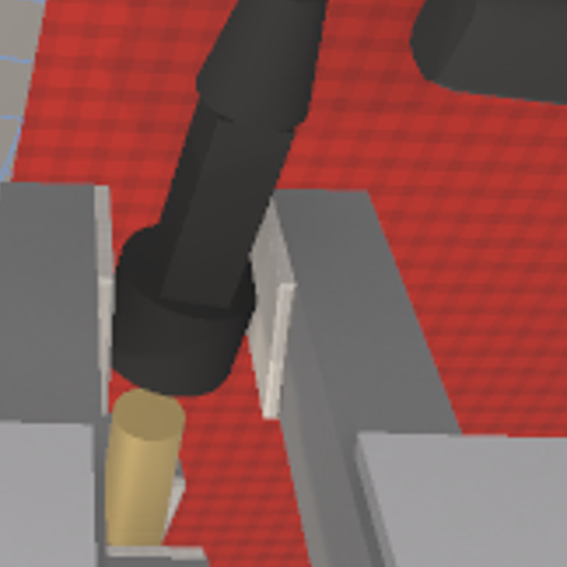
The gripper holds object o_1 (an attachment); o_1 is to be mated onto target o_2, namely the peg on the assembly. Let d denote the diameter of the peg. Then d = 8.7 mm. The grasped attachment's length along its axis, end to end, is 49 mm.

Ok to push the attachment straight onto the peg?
No. Tilt the attachment's back end 7° to the left, pivoting on its leading end. Shift the attachment 0.0014 m toward the viewer. Then push it straight on.
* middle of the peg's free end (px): (149, 414)
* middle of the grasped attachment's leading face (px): (164, 348)
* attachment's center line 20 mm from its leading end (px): (210, 216)
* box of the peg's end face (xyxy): [113, 388, 184, 441]
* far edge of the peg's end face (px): (153, 389)
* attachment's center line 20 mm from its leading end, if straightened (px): (186, 213)
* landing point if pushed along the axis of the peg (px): (154, 406)
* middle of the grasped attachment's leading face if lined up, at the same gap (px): (158, 355)
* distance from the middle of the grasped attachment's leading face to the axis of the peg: 0.0015 m
